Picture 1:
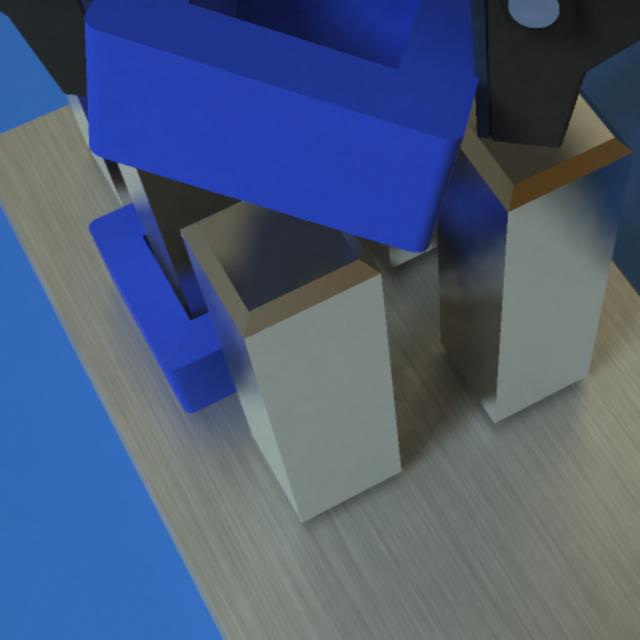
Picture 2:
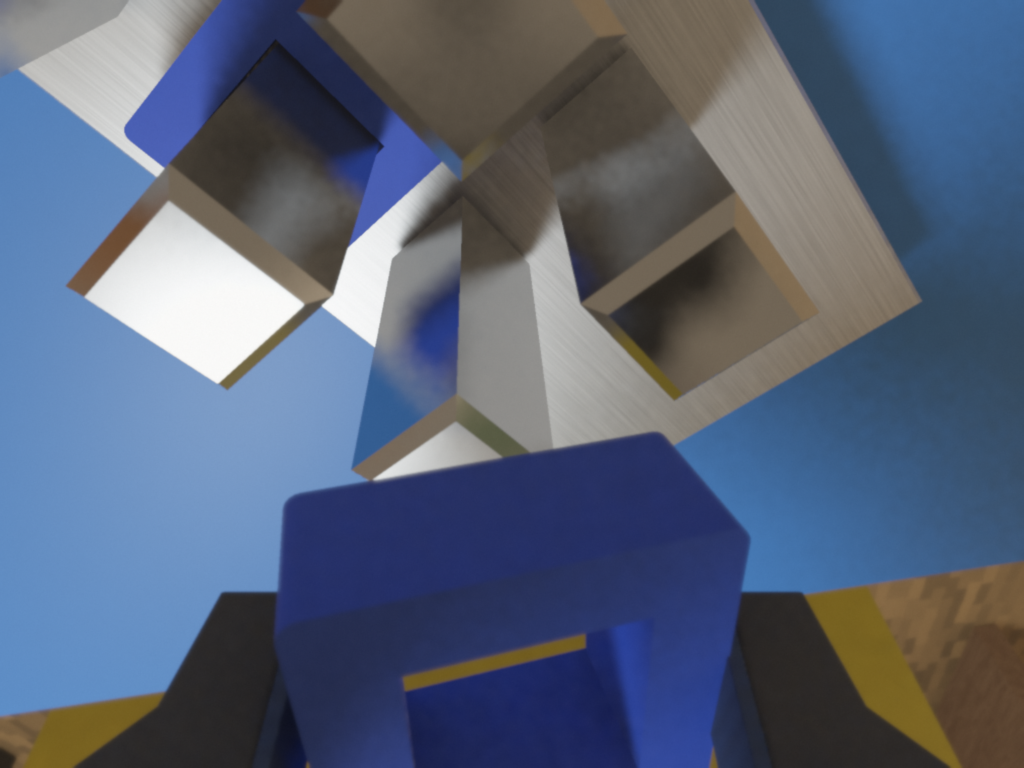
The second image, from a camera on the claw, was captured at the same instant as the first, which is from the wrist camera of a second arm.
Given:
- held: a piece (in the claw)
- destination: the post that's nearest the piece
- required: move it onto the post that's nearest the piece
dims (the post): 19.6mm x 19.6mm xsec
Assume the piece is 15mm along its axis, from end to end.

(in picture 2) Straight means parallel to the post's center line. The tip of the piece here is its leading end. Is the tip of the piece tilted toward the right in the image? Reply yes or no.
no

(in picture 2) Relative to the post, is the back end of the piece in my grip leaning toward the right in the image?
Yes

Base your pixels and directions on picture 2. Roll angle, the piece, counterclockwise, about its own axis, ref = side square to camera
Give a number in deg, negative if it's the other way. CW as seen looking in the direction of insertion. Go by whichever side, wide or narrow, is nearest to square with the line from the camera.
-10

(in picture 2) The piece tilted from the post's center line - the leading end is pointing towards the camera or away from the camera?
Away

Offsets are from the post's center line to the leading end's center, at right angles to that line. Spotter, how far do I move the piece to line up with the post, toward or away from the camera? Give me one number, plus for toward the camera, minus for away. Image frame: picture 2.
-5 mm
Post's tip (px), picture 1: (276, 241)
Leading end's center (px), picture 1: (300, 100)
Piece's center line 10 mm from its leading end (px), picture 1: (312, 21)
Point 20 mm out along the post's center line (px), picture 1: (250, 129)
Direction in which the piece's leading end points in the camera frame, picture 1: [-0.22, 0.51, 0.83]
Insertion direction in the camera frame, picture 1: [0.03, 0.39, 0.92]
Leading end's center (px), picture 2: (493, 601)
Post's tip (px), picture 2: (454, 482)
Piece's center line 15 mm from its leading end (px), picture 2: (533, 729)
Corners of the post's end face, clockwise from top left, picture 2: (370, 481), (456, 421), (537, 483), (453, 534)
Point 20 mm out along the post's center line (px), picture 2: (450, 618)
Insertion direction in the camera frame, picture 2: [-0.04, -0.63, 0.77]
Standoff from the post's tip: 21 mm
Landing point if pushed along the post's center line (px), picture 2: (490, 458)
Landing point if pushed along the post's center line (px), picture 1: (320, 220)
